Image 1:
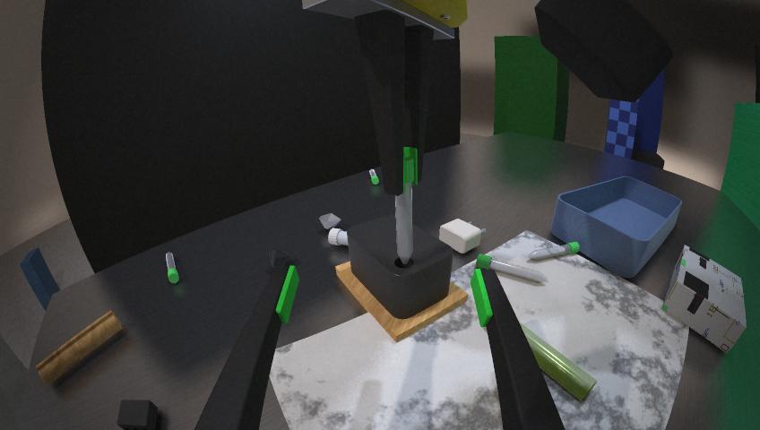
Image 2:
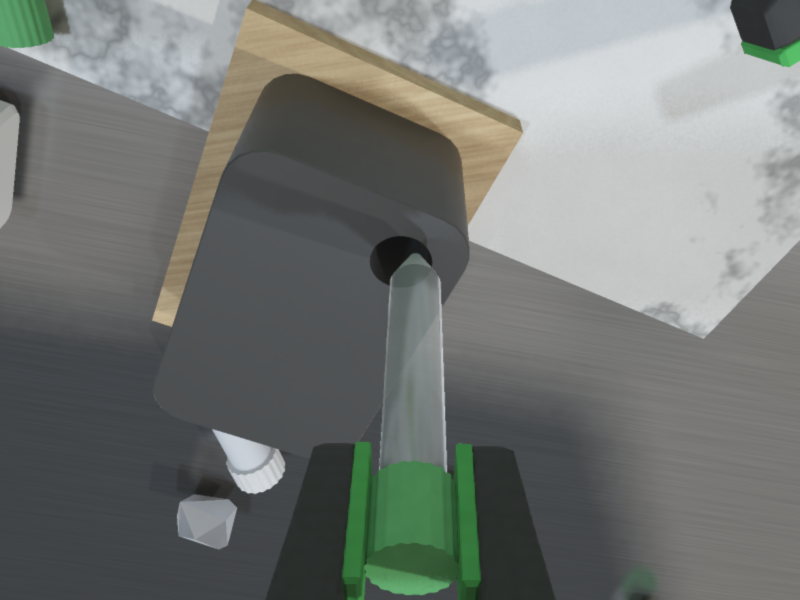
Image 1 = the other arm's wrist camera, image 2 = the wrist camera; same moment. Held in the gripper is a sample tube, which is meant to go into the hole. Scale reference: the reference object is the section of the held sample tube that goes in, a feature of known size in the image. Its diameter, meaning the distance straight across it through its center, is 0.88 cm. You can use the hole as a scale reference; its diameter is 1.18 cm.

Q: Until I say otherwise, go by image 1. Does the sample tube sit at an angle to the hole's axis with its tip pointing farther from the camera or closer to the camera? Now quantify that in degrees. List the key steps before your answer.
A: If it were straight, the sample tube would be seen about 54° from end-on
It's seen about 55° from end-on
Its rear end leans 55 - 54 = 1° farther from the camera, so its tip points closer to the camera
Answer: Closer, 1°
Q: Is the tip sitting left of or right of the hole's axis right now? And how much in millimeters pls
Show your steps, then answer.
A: Tip at [404, 263], hole at [403, 262]
Gap along the axis ≈ 1.8 mm
Pushed straight in, it lands at [404, 265]
Its miss has a component of 1.1 px right
Scale that way ≈ 1.68 px/mm
Offset = 1.1 / 1.68 = 0.7 mm
Answer: Right, 0.7 mm
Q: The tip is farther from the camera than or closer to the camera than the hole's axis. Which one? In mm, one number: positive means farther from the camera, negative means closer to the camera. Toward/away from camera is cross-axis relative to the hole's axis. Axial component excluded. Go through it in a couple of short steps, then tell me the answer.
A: Image 1: tip at [404, 263], hole at [403, 262]
Image 2: tip at [415, 258], hole at [400, 262]
Let g be the gap along the axis, d the offset away from image 1's camera, and s the offset to the right in image 1
s ≈ 0.6 mm
In image 1 it looks -0.6 mm out along the axis: 0.81 g + 0.58 d = -0.6
In image 2 it looks 2.6 mm across the axis (right is positive): -0.85 d - 0.52 s = 2.6
Solving: g = 1.7 mm, d = -3.4 mm
Answer: -3.4
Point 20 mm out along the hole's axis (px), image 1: [403, 233]
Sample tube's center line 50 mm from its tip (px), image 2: [412, 483]
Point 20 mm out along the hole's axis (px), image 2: [397, 331]
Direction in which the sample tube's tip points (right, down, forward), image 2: [0.02, -0.62, 0.78]
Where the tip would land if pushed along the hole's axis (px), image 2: [415, 252]
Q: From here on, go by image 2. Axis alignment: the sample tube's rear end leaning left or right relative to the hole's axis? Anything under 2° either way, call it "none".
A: none
